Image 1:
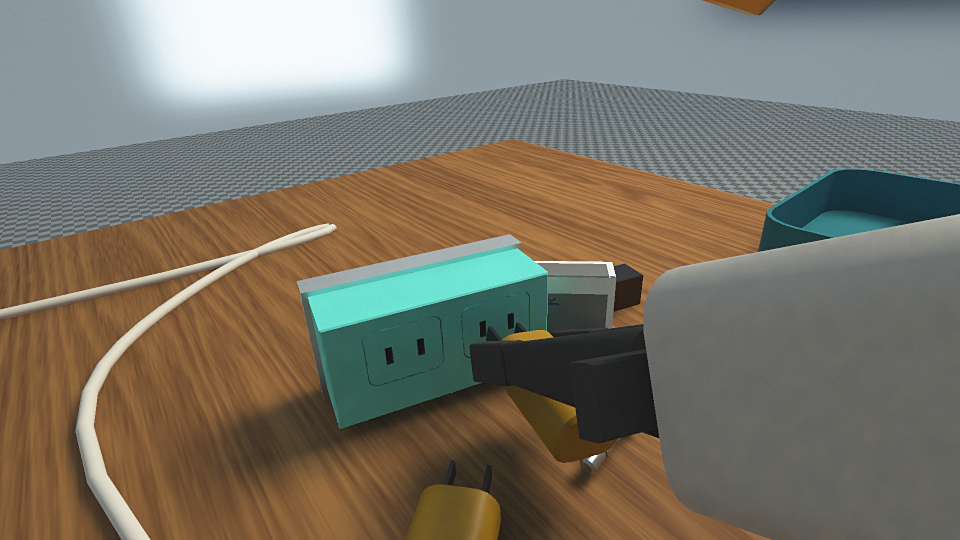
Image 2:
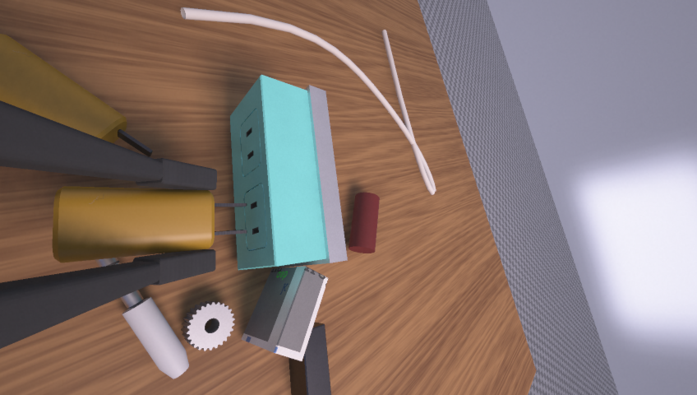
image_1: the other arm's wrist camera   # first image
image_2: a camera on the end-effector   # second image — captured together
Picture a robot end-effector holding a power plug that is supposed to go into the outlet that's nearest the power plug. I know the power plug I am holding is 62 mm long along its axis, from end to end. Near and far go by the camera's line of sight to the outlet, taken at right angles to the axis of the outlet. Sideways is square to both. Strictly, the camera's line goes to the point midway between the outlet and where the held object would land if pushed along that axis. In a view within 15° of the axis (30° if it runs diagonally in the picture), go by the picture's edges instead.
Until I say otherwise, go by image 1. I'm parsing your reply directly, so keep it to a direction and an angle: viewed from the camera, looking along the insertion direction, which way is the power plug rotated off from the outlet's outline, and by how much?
clockwise 10°
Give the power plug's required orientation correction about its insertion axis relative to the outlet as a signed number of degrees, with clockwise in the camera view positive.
-10°
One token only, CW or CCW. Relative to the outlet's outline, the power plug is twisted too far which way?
CW
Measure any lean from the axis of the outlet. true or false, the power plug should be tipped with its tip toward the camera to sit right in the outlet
false
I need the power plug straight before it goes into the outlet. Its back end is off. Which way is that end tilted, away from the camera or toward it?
Away from the camera.
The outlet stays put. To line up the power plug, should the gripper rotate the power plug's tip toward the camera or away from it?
Rotate the tip 3° away from the camera.
